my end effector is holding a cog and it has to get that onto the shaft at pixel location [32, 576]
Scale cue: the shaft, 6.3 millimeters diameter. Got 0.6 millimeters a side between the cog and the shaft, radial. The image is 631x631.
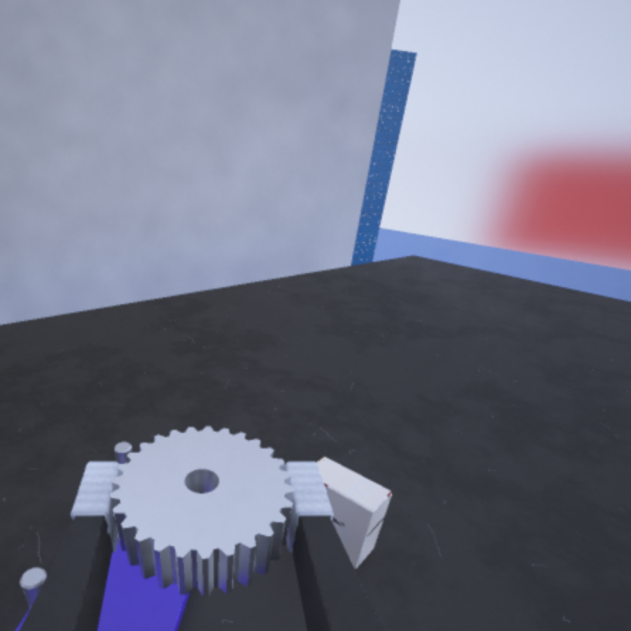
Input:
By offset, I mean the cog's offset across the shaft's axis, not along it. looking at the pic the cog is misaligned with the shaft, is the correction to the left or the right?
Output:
to the left
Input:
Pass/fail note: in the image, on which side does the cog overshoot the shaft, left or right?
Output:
Right
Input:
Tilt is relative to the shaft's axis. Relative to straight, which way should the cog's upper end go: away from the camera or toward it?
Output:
Its upper end should go away from the camera.
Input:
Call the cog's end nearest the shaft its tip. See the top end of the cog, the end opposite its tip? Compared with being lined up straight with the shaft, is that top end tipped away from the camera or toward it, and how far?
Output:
Toward the camera, 2 degrees.
